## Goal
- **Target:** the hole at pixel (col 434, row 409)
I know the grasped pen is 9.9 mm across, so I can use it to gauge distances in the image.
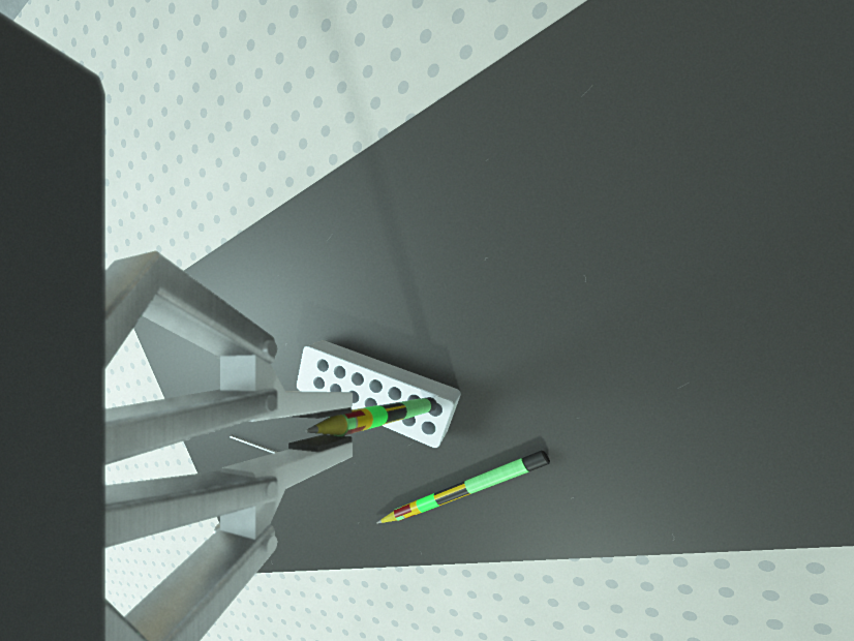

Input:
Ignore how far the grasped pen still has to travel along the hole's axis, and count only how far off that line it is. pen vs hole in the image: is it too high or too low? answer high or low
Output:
high

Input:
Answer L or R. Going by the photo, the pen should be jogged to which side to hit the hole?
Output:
R

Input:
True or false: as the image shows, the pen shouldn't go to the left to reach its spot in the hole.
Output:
True

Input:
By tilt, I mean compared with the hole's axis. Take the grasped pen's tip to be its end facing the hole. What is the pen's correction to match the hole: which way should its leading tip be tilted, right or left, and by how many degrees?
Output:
Left, 4 degrees

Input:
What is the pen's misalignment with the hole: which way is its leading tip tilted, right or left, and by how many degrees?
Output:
Right, 4 degrees

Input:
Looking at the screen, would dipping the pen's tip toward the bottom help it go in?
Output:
No

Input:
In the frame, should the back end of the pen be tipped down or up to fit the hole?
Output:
down
